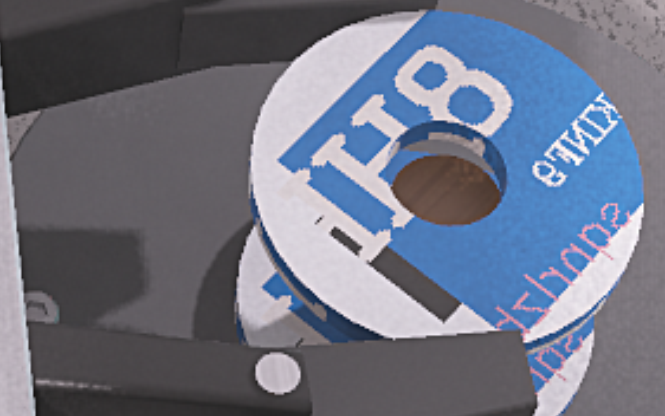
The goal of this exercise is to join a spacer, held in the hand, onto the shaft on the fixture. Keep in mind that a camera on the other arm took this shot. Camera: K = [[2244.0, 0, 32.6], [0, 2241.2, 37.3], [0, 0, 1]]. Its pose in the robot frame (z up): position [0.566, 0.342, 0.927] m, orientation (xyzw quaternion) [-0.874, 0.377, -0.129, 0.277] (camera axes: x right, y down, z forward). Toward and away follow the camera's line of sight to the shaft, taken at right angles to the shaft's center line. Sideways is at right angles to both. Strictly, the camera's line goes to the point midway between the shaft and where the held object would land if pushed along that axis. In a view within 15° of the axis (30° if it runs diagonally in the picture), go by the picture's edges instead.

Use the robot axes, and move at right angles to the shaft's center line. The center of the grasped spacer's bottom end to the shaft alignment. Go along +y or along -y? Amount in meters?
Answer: 0.0007 m -y

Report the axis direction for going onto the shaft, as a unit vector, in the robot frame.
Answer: [0.00, 0.00, -1.00]

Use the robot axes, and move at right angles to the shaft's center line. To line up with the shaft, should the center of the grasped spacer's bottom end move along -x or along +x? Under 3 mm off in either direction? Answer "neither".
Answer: neither

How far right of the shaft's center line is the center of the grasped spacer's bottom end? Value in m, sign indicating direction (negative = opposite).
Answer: -0.0010

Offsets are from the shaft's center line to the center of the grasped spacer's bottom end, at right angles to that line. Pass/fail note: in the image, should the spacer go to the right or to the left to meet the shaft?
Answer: To the right

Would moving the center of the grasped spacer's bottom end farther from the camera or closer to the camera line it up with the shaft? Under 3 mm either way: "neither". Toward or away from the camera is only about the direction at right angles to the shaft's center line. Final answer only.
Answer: neither

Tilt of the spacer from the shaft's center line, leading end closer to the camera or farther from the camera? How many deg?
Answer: 3° farther

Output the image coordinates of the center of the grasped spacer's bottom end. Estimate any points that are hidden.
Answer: [440, 191]

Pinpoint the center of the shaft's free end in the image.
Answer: [446, 202]

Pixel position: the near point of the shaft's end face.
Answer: [432, 248]

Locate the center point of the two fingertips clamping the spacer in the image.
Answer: [468, 182]

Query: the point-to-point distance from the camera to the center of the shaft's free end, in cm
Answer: 25.7 cm

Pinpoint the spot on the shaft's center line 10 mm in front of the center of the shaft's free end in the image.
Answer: [461, 154]

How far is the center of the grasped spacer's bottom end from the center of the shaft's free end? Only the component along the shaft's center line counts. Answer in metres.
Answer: 0.0025 m

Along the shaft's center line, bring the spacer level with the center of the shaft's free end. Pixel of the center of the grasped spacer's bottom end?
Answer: [436, 202]

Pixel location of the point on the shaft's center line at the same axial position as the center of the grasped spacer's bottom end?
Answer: [450, 190]
